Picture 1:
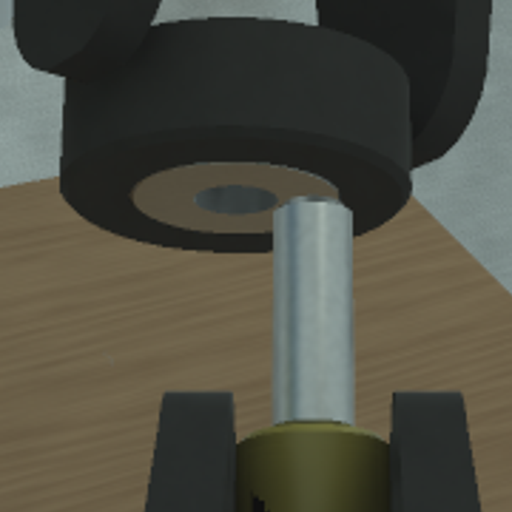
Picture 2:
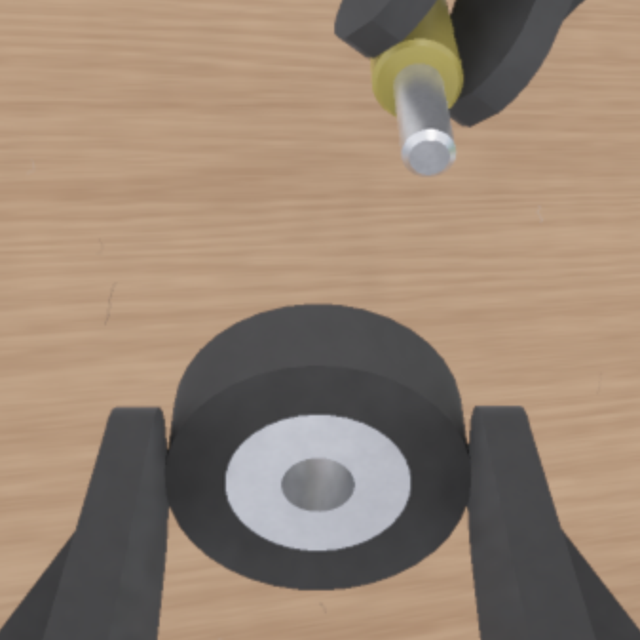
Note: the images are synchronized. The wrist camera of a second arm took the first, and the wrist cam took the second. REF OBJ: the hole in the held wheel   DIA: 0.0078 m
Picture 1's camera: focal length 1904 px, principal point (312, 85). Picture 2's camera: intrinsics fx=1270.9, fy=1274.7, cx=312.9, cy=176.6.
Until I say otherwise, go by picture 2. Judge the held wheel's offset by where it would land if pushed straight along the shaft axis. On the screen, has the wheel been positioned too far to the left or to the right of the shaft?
It has been positioned too far to the left.
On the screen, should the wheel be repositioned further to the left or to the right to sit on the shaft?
It should be repositioned further to the right.
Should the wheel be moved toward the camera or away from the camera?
toward the camera
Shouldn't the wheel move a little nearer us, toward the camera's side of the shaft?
Yes
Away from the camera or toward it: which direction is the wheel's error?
Away from the camera.
